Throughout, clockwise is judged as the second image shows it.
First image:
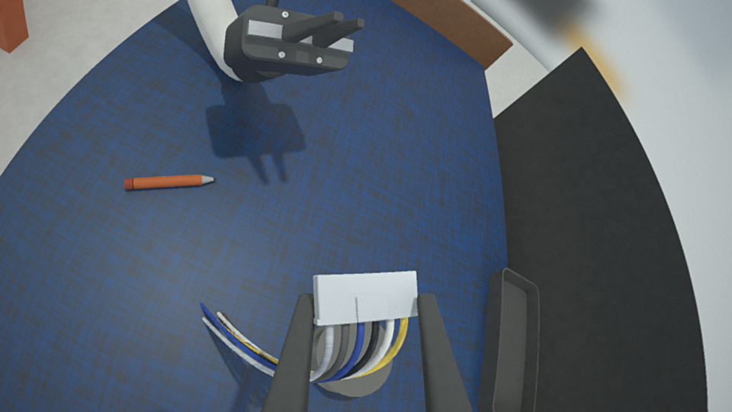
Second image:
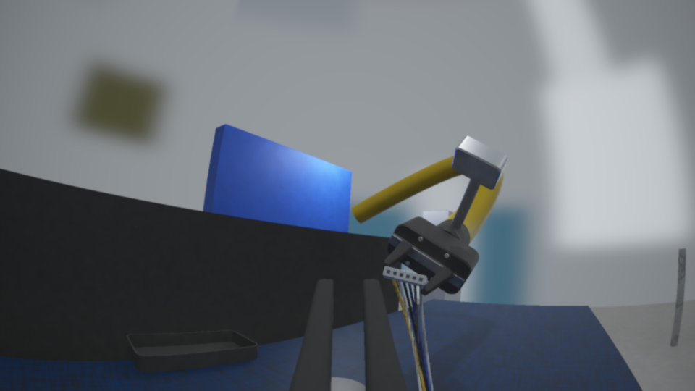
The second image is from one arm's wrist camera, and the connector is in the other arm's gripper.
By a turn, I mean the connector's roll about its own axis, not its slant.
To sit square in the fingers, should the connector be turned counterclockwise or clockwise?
clockwise
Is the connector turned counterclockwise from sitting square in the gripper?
yes
